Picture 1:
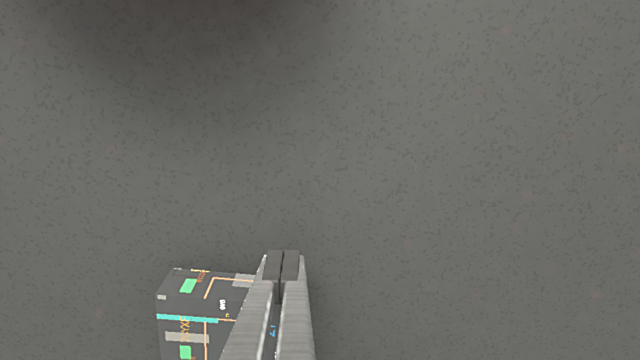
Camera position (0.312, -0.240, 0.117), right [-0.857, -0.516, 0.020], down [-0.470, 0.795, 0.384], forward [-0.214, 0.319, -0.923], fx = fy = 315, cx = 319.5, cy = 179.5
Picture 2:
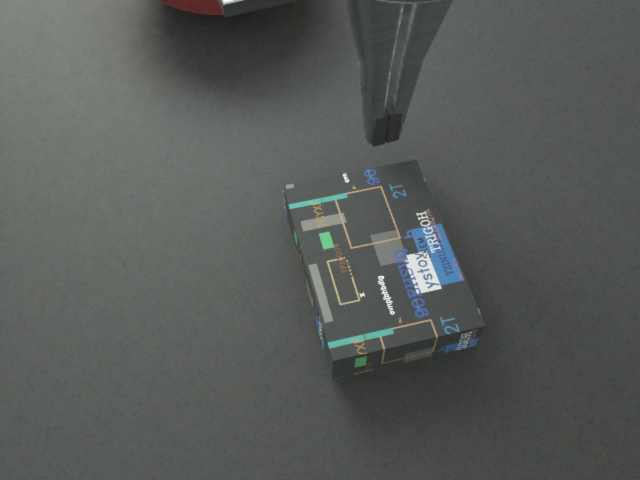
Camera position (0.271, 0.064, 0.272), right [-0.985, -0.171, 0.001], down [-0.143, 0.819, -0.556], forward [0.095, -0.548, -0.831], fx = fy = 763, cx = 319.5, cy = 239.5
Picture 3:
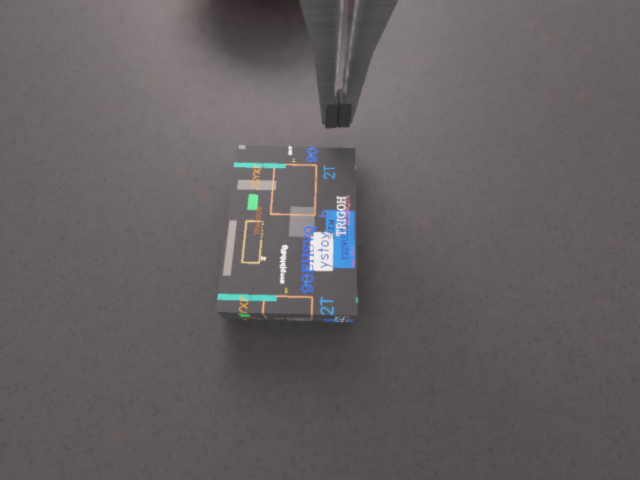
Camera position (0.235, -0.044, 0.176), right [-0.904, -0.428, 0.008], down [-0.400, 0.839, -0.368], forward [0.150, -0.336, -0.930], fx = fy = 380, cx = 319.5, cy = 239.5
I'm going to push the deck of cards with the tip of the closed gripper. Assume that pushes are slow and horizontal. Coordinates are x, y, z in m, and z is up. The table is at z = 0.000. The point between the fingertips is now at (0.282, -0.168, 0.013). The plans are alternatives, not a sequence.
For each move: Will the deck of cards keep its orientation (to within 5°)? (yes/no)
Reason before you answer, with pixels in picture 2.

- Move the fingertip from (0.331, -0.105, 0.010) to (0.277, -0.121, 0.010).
Center of mass: (376, 262)
Path: (245, 236) to (380, 224)
Looking along the push, its line passes 0.017 m left of the center of mass.
Pushing on the left turns it clockwise.
Answer: no

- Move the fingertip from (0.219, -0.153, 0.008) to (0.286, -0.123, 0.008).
Center of mass: (376, 262)
Path: (519, 188) to (358, 221)
Looking along the push, its line passes 0.022 m right of the center of mass.
Pushing on the right turns it counterclockwise.
Answer: no

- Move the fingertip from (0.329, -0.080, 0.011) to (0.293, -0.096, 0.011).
Center of mass: (376, 262)
Path: (237, 288) to (332, 267)
The line of the push goes through the center of mass.
That leaves almost no lever to turn it.
Answer: yes

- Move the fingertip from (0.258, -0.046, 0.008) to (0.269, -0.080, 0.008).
Center of mass: (376, 262)
Path: (403, 402) to (385, 316)
Looking along the push, its line passes 0.001 m left of the center of mass.
That leaves almost no lever to turn it.
Answer: yes

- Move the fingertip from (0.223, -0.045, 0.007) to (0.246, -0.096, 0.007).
Center of mass: (376, 262)
Path: (500, 420) to (449, 291)
Looking along the push, its line passes 0.025 m right of the center of mass.
Pushing on the right turns it counterclockwise.
Answer: no

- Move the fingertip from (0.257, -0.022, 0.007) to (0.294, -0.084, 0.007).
Center of mass: (376, 262)
Path: (400, 468) to (326, 298)
Looking along the push, its line passes 0.025 m left of the center of mass.
Pushing on the left turns it clockwise.
Answer: no
